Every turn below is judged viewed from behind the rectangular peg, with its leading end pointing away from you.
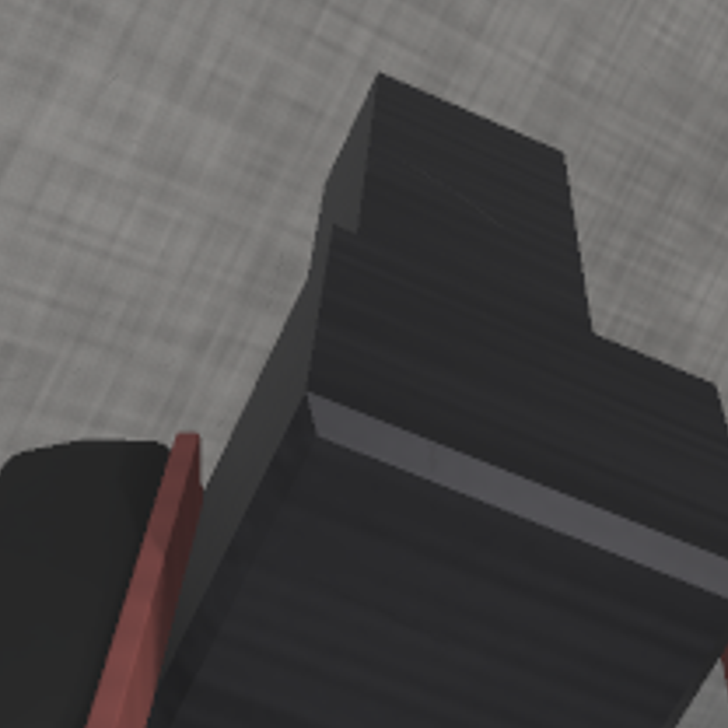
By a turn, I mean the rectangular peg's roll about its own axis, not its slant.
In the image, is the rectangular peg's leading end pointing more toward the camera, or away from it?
away
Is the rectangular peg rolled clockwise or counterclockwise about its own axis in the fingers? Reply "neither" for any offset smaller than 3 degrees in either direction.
clockwise
